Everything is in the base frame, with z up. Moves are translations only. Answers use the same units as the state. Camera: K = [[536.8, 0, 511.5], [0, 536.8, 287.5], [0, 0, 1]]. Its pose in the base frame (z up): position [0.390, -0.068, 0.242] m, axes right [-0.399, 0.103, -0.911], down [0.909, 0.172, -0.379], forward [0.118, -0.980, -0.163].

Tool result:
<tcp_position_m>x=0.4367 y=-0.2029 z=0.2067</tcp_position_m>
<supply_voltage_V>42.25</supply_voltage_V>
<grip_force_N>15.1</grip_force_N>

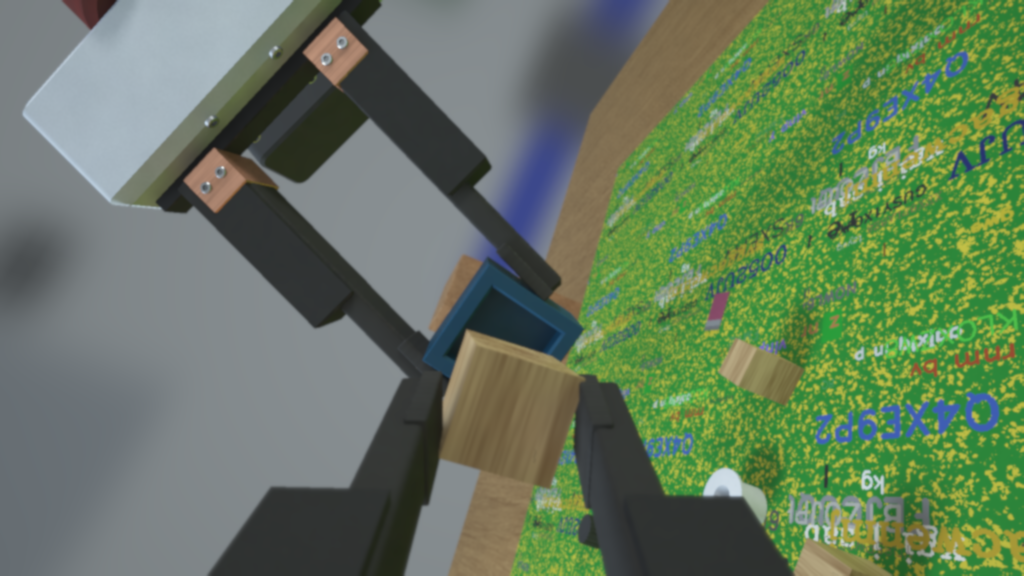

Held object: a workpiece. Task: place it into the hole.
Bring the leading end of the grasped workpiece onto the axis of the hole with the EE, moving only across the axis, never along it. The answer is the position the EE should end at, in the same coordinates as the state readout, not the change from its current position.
x=0.4291 y=-0.2029 z=0.2058
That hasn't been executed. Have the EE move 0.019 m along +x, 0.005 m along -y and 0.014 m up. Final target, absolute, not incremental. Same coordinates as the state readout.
x=0.4557 y=-0.2079 z=0.2207
